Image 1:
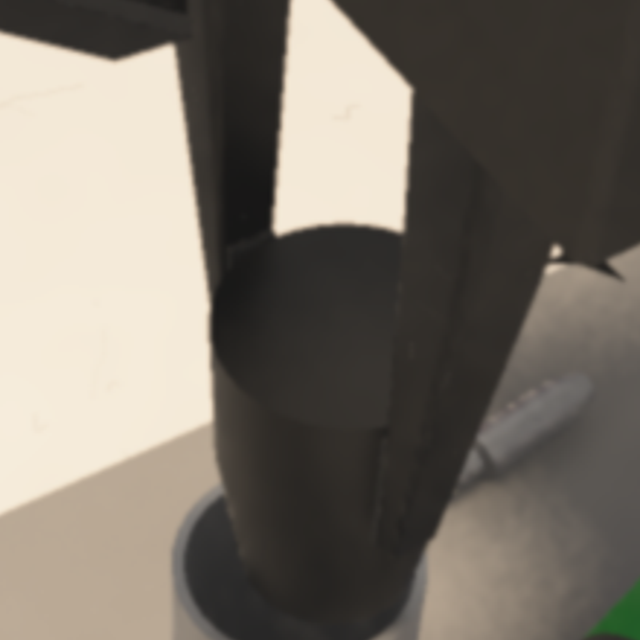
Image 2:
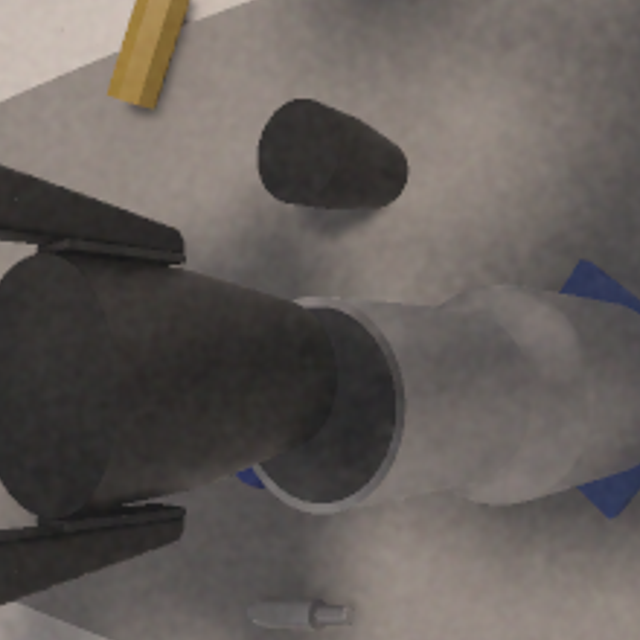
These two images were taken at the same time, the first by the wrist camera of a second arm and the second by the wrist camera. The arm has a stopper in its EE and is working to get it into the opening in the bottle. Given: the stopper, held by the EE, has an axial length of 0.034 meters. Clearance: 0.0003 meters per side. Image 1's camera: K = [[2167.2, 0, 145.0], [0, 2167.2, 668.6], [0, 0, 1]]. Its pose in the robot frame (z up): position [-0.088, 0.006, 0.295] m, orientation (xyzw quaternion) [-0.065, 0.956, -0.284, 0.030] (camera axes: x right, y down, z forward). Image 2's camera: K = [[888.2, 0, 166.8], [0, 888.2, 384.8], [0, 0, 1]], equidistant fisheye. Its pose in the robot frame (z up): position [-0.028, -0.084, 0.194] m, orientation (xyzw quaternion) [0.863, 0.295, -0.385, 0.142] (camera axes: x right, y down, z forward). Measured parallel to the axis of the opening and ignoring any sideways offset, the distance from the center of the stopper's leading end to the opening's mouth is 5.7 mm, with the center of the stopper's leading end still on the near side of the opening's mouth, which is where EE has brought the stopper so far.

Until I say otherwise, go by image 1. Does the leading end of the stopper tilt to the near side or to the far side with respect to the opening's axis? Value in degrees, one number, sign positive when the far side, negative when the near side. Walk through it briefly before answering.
If it were straight, the stopper would be seen about 36° from end-on
It's seen about 38° from end-on
Its rear end leans 38 - 36 = 2° to the far side, so its leading end points to the near side
So: -2
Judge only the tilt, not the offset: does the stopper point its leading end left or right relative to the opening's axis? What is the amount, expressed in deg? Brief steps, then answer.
Leading end at [329, 553]
30 mm back along its center line: [346, 355]
If it were straight, that would be at [345, 361]
The difference has a component of 0.3 px left
At about 10.82 px/mm, that's 0.3 / 10.82 = 0.0 mm
Its rear end leans asin(0.0 / 30) = 0° that way
So: 0°
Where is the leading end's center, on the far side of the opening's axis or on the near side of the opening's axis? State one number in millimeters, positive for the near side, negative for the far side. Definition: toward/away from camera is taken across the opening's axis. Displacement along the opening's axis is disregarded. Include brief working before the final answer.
Image 1: leading end at [329, 553], opening at [299, 562]
Image 2: leading end at [278, 374], opening at [314, 405]
Let g be the gap along the axis, d the offset away from image 1's camera, and s the offset to the right in image 1
s ≈ 3.0 mm
In image 1 it looks 1.2 mm out along the axis: 0.59 g + 0.81 d - 0.01 s = 1.2
In image 2 it looks -3.9 mm across the axis (down is positive): 0.77 d - 0.63 s = -3.9
Solving: g = 5.7 mm, d = -2.6 mm
So: 2.6
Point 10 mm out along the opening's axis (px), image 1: [303, 506]
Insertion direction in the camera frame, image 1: [0.02, 0.55, 0.84]
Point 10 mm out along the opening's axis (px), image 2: [260, 408]
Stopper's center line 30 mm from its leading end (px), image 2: [74, 384]
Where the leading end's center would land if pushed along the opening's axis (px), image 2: [308, 374]
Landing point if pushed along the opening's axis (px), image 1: [326, 584]
